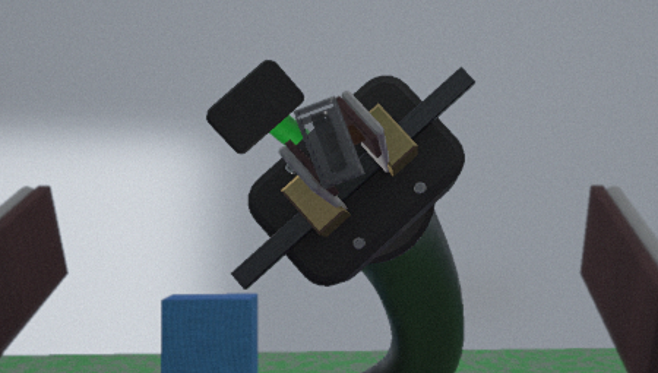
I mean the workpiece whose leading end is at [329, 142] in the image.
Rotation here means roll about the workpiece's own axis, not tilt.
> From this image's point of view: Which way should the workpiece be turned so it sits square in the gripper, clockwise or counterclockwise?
Counterclockwise
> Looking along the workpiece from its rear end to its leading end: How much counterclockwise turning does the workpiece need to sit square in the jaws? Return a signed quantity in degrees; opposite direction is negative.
-20.8
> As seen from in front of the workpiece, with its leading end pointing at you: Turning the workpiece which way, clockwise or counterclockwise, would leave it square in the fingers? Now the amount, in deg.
20.8° counterclockwise
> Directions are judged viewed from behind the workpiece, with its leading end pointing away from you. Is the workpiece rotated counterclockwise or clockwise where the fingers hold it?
Counterclockwise
